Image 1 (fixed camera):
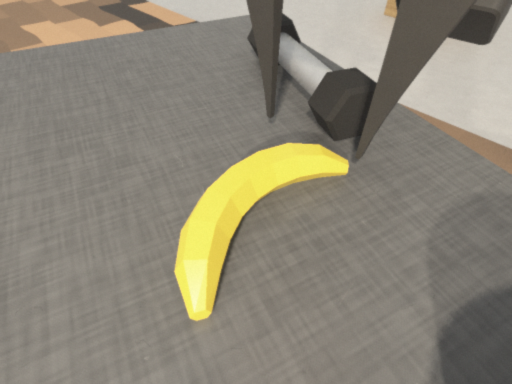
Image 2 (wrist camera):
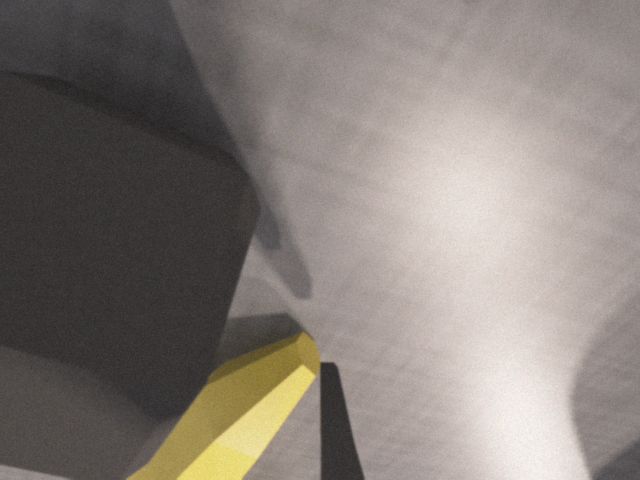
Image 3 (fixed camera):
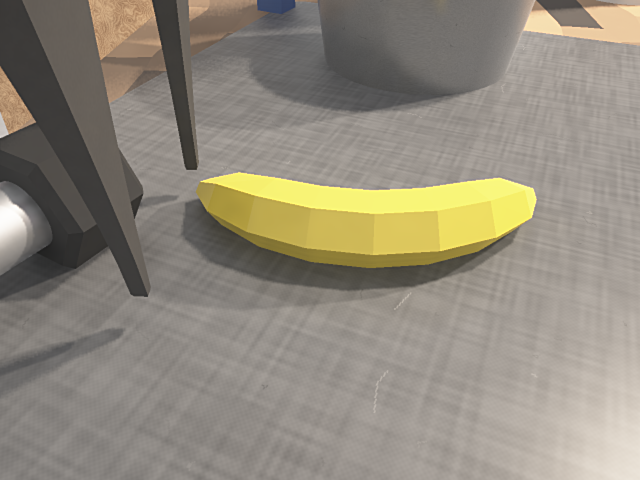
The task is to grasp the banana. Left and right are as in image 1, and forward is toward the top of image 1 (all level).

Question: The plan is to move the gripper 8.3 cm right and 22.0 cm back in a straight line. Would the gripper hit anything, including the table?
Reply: Yes
